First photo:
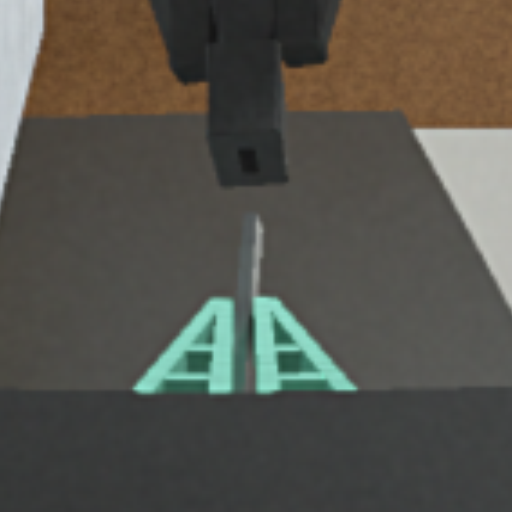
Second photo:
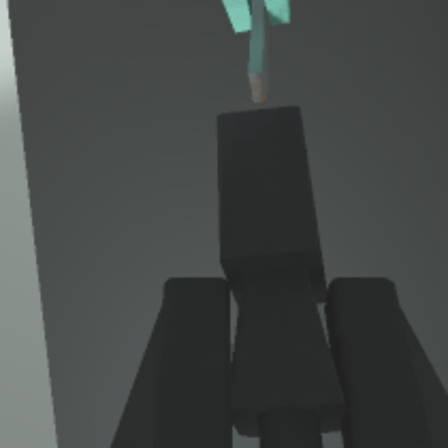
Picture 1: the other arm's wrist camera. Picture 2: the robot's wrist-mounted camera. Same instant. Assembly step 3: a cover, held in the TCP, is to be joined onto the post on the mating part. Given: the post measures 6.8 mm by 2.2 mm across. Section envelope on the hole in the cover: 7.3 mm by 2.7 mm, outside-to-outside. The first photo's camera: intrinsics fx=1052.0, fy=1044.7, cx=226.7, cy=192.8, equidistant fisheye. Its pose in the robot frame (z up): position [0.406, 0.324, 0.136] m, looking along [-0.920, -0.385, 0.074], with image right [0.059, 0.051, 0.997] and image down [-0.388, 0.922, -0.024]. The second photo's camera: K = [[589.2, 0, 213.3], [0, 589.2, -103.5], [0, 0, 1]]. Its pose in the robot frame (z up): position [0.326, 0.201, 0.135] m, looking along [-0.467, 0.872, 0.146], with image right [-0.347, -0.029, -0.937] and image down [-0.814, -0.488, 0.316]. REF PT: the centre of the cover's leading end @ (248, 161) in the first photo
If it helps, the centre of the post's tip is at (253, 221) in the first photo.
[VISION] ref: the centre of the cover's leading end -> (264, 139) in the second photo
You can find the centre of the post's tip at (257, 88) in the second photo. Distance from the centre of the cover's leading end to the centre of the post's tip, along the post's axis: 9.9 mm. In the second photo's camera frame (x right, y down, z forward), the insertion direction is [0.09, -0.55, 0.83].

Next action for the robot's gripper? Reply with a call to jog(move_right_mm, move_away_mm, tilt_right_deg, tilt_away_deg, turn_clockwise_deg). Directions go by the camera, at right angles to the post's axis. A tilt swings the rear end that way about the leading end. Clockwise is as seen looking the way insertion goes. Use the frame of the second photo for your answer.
jog(-1.1, 1.2, -6, -4, 1)

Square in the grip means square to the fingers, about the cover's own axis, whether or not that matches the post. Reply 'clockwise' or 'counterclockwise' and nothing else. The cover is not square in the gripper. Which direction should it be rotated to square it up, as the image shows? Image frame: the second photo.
clockwise

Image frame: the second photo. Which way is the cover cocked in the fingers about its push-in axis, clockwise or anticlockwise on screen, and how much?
anticlockwise, 9.4°
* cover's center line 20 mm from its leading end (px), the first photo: (247, 60)
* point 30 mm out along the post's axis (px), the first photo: (265, 57)
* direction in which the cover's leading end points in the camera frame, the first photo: [0.00, 0.86, -0.51]
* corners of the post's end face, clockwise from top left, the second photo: (248, 73), (262, 73), (267, 101), (253, 102)
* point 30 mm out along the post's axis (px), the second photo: (251, 301)
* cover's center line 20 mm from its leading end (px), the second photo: (278, 302)
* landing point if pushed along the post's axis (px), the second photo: (265, 83)
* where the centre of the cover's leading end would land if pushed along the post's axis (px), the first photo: (243, 218)

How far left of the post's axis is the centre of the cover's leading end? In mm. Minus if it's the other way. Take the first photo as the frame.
+1.4

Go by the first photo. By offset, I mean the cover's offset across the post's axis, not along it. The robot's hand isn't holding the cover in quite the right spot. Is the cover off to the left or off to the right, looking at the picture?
It's off to the left.
